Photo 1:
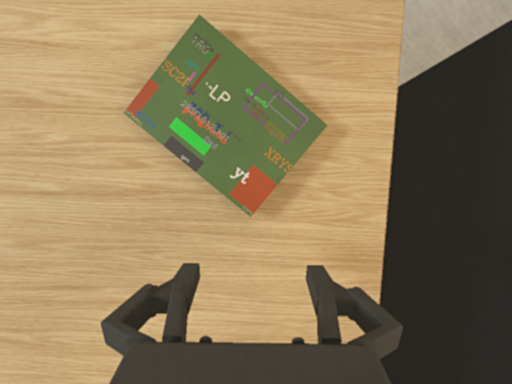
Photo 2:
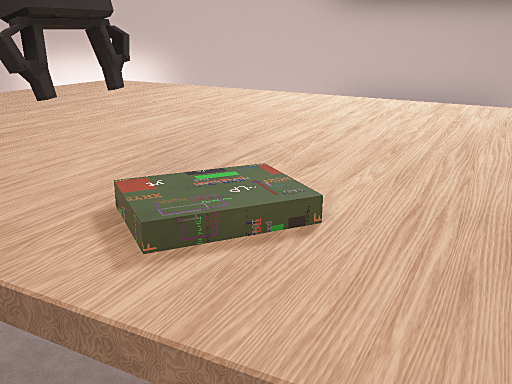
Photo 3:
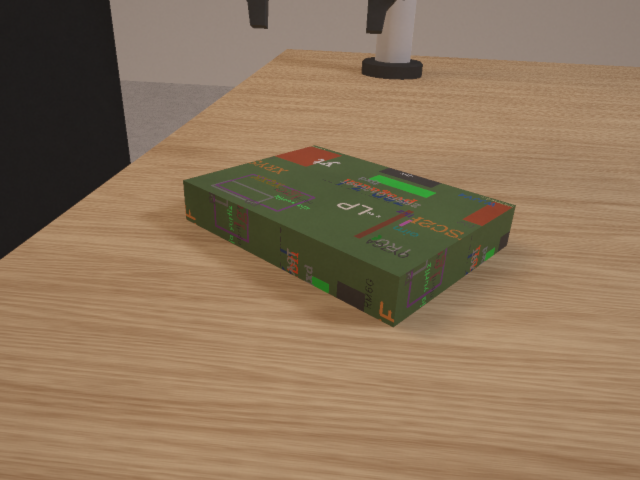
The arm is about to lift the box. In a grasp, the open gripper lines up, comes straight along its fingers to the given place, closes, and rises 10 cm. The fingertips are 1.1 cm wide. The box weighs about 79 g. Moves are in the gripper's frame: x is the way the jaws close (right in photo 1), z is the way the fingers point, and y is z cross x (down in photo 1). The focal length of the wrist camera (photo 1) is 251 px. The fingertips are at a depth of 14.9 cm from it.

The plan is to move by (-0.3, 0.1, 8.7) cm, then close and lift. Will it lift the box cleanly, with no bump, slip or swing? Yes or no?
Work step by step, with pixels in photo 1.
Open fingertips: (216, 211) and (284, 212)
Their height above the table: 0.7 cm
Way in: clear.
The fingers overlap it by 1.5 cm from their tips.
They meet a corner or a slope.
That's too steep for friction to hold.
Answer: No

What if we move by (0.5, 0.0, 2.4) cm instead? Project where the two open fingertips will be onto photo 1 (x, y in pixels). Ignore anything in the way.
(215, 248) and (307, 249)

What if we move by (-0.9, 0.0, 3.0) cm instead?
(196, 243) and (285, 245)
